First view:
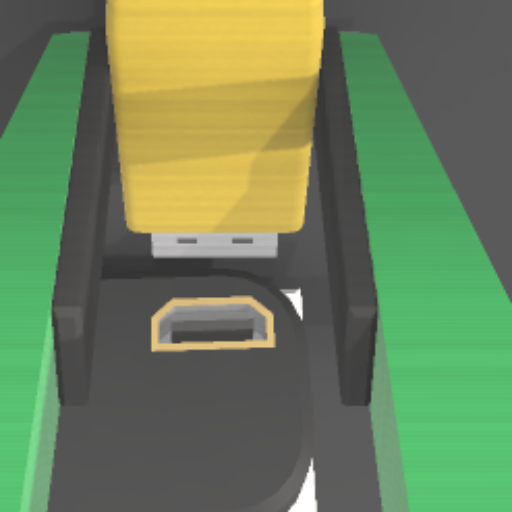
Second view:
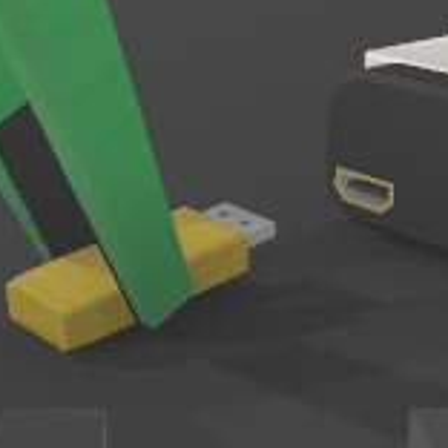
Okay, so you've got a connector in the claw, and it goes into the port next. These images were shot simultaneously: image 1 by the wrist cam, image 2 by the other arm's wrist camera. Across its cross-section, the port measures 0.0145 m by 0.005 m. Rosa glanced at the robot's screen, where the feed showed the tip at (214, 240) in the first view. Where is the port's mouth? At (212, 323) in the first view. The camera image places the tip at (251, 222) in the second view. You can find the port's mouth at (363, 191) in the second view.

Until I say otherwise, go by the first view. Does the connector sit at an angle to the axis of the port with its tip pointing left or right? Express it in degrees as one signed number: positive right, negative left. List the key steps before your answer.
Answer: Tip at (214, 240)
30 mm back along its center line: (214, 94)
If it were straight, that would be at (218, 128)
The difference has a component of 4.3 px left
At about 10.36 px/mm, that's 4.3 / 10.36 = 0.4 mm
Its back end leans asin(0.4 / 30) = 1° that way, so its tip points right
Answer: 1

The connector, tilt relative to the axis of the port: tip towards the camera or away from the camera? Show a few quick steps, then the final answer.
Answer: Tip at (214, 240)
30 mm back along its center line: (214, 94)
If it were straight, that would be at (218, 128)
The difference has a component of 35.0 px away from the camera
At about 9.44 px/mm, that's 35.0 / 9.44 = 3.7 mm
Its back end leans asin(3.7 / 30) = 7° that way, so its tip points towards the camera
Answer: towards

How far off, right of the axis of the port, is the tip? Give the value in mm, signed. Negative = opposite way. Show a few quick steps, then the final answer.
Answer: Tip at (214, 240), port at (212, 323)
Gap along the axis ≈ 31.2 mm
Pushed straight in, it lands at (212, 323)
Its miss has a component of 0.0 px left
Scale that way ≈ 7.44 px/mm
Offset = 0.0 / 7.44 = 0.0 mm
Answer: 0.0
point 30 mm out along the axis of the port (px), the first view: (214, 244)
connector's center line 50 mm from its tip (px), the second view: (39, 314)
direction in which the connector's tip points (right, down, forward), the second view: [0.78, -0.33, 0.53]
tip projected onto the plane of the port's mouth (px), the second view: (363, 191)

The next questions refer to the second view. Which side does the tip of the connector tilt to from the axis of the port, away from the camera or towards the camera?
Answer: towards

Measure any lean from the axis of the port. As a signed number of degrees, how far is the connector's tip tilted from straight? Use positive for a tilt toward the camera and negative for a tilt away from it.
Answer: +3°
